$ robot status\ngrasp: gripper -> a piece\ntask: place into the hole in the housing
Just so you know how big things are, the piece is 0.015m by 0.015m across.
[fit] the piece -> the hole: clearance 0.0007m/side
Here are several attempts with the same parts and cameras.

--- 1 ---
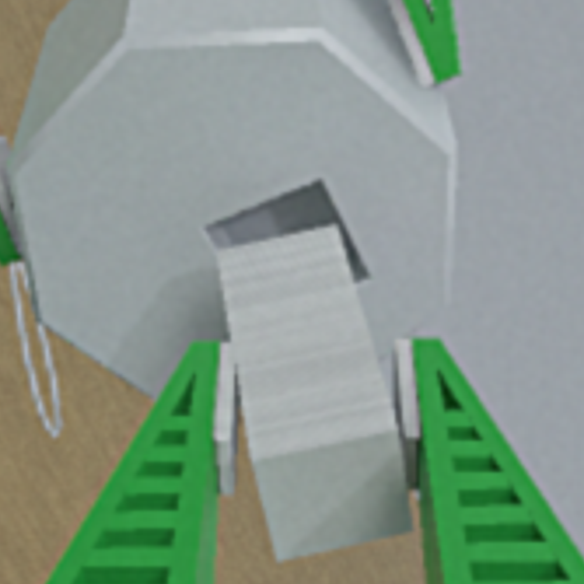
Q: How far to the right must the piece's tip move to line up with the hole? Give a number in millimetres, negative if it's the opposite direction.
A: 0.3
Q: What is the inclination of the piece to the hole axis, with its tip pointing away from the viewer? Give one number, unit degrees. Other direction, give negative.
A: -2
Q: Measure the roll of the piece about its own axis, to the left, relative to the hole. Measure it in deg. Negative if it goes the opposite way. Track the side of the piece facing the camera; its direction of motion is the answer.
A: -15
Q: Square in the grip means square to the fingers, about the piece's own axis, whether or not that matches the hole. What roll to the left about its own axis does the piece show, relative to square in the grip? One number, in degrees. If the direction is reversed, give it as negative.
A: 8

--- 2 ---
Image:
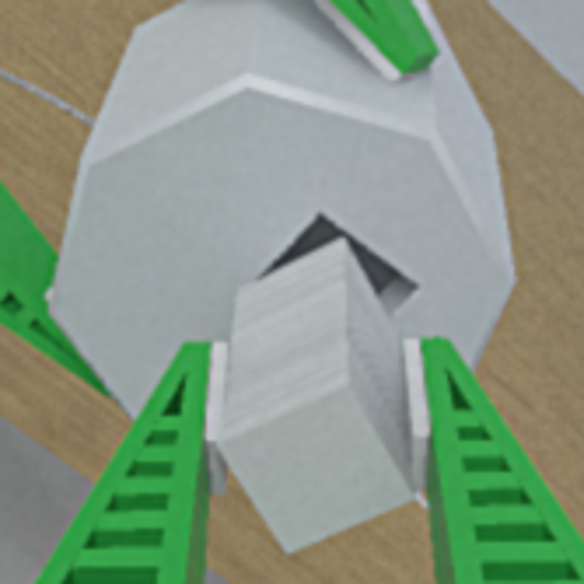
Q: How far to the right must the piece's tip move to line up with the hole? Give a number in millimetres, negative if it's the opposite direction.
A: 1.2
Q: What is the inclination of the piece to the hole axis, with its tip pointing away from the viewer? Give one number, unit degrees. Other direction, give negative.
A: 7
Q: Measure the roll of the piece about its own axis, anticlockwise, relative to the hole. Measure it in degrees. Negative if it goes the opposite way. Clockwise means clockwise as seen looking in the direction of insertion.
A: -23
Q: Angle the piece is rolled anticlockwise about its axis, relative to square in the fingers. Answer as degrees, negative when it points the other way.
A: 27

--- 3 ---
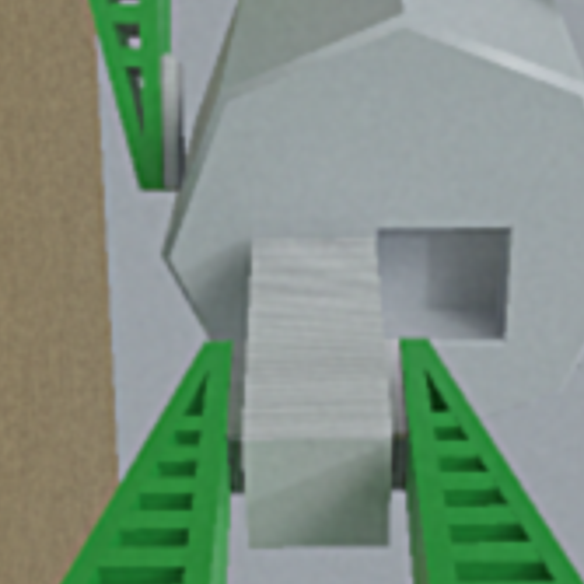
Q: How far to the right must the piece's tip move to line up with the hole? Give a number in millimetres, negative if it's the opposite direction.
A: 16.0
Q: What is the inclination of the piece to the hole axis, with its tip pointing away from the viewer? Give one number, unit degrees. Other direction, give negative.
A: -4
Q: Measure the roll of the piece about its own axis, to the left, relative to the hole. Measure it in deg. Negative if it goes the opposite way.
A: -1
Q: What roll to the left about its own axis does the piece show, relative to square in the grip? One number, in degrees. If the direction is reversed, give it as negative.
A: 0

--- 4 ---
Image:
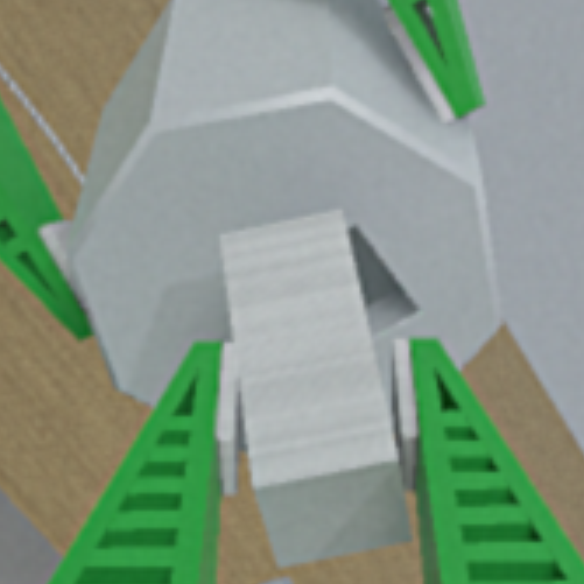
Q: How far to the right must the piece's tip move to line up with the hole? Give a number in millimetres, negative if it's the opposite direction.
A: 6.0
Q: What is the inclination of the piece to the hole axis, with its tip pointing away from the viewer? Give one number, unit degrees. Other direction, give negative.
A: -11
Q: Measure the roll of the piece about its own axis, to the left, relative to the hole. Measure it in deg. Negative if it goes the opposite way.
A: -24
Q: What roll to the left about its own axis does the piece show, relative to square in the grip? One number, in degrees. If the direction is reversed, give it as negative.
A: 8

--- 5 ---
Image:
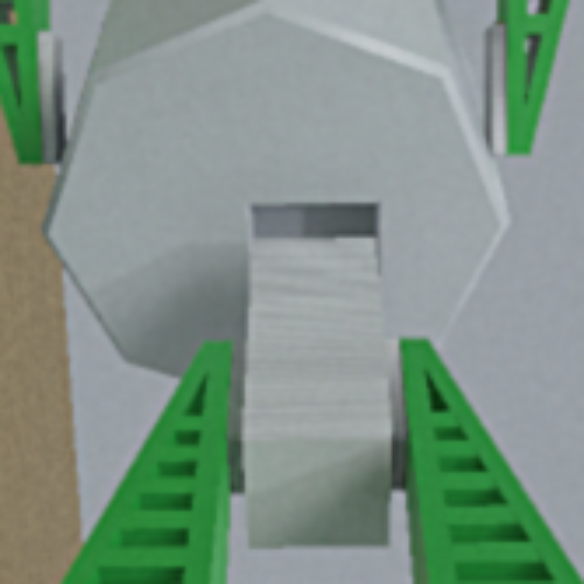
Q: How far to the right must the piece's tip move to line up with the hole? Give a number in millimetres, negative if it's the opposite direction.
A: 0.0
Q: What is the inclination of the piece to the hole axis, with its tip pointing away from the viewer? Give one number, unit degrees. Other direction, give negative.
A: 0
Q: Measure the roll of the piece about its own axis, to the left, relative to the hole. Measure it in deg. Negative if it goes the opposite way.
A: 0
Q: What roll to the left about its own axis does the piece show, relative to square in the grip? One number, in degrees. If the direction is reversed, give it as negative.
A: 0

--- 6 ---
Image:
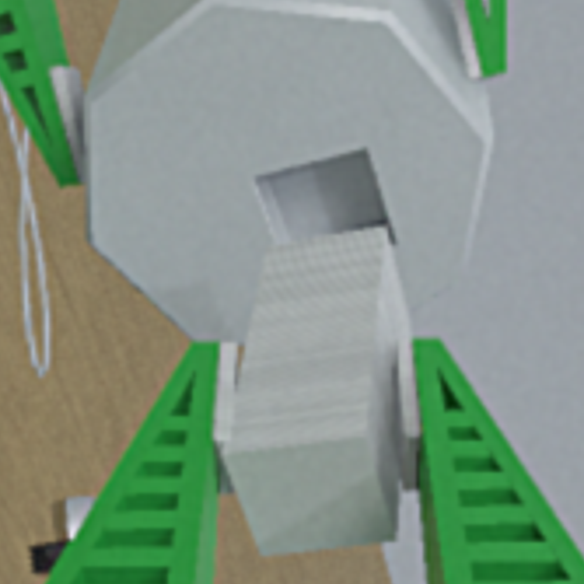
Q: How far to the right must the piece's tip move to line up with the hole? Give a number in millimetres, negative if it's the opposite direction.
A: -2.2
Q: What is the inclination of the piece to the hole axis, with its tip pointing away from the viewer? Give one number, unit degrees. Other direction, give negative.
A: -1
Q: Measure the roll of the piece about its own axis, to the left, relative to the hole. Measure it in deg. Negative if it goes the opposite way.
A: -3
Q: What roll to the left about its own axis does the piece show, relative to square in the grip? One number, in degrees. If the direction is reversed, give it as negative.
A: 14

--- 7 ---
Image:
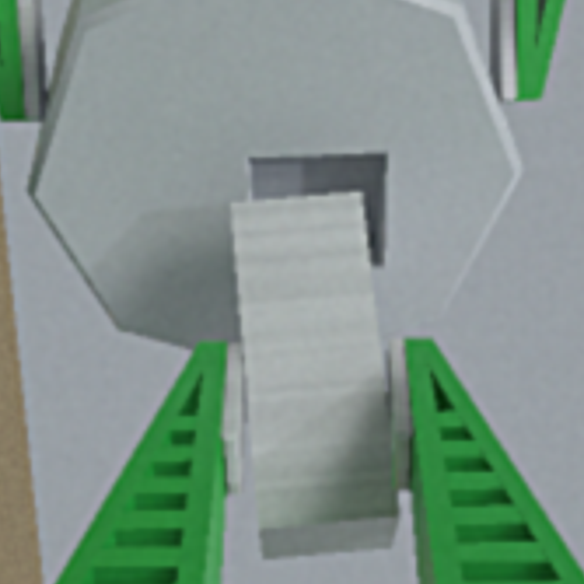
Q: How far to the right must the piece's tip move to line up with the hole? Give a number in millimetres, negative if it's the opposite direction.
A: 2.8
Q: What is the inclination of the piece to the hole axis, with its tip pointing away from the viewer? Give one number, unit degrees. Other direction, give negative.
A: -32
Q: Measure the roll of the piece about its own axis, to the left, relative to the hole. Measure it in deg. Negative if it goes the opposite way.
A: 1
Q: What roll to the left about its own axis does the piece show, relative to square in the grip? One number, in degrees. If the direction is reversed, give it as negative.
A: -1

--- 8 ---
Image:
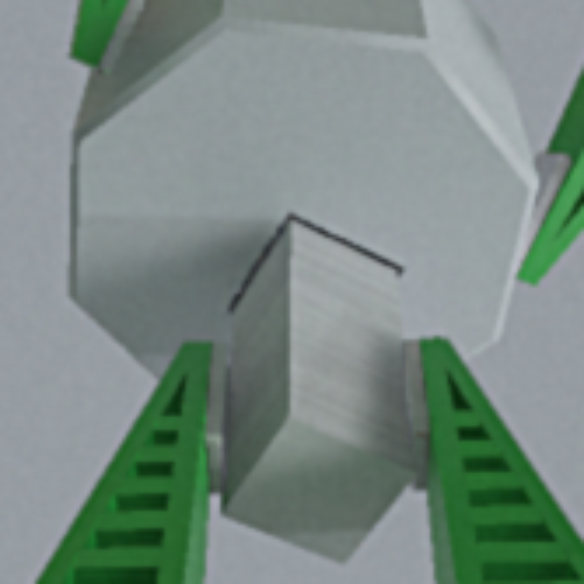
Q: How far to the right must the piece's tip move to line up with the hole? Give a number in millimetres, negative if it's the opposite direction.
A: -0.1
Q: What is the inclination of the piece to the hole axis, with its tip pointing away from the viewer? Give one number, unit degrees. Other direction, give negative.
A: 0
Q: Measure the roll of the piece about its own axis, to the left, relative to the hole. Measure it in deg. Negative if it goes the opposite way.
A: 0
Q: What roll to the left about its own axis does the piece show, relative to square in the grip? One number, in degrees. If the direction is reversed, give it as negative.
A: -30
